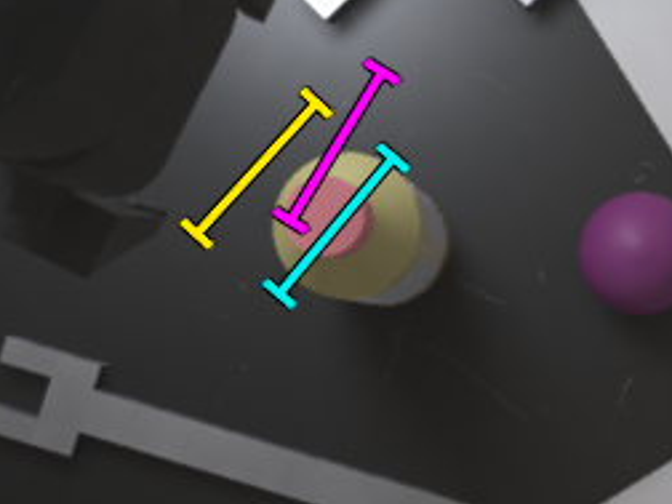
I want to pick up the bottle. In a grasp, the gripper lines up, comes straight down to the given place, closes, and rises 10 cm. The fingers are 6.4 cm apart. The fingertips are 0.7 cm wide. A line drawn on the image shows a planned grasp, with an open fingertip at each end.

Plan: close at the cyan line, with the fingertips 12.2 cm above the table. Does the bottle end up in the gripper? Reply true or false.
true
